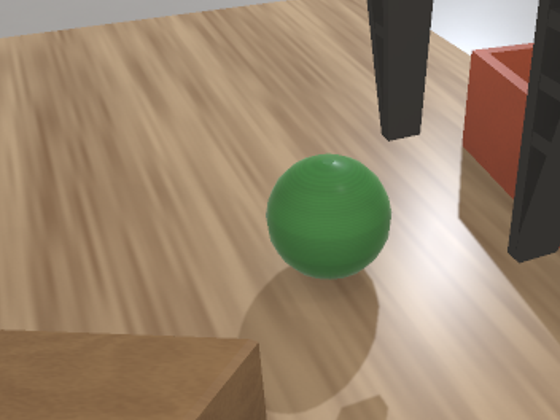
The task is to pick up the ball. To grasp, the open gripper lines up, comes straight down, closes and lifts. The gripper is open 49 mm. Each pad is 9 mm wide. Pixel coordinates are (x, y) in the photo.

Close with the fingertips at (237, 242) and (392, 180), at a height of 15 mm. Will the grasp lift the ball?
Yes.
